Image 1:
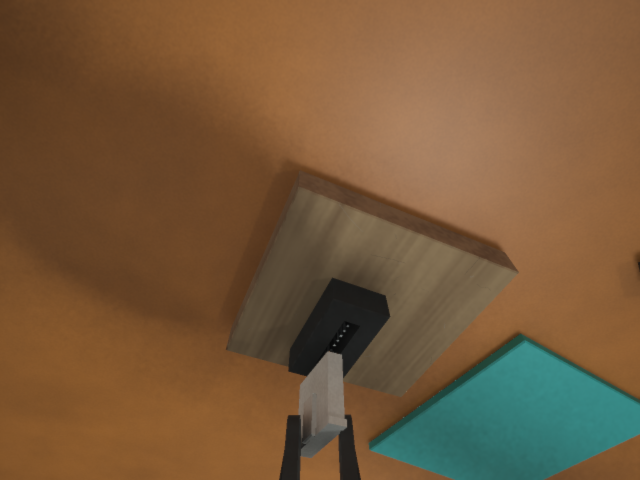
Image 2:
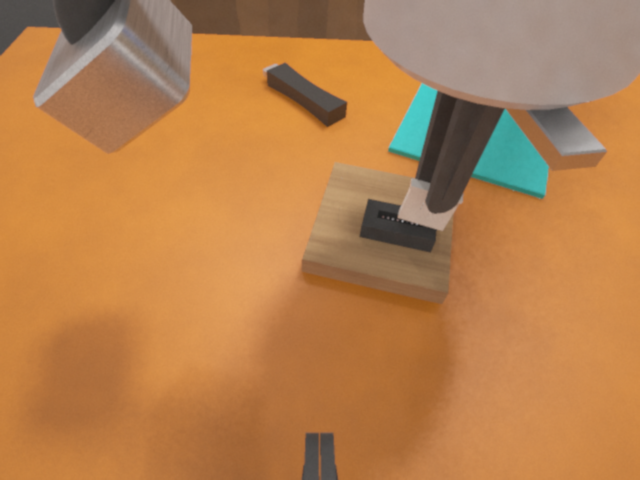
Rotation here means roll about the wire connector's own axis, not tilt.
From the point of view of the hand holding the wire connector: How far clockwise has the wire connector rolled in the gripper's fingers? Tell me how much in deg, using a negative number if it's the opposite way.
24
